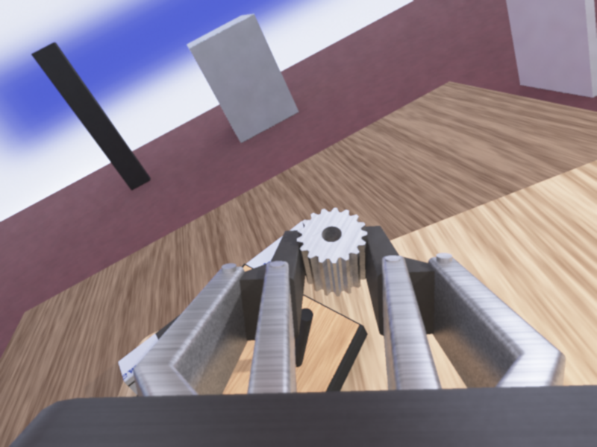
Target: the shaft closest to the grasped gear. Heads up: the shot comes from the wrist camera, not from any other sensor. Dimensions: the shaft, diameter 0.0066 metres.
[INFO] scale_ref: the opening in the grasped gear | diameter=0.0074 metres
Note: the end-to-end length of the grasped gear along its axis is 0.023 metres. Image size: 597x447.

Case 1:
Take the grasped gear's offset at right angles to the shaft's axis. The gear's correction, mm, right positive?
-7.8 mm
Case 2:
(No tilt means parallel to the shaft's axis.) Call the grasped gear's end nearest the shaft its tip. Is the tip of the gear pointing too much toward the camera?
No
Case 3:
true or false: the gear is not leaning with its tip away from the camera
false
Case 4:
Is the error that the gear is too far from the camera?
Yes
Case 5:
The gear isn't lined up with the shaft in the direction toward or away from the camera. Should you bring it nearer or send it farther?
Nearer
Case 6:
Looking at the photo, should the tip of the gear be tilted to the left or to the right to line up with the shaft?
To the left.
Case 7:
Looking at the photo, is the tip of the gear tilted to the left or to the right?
To the right.
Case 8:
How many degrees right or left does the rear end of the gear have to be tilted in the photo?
12° right.
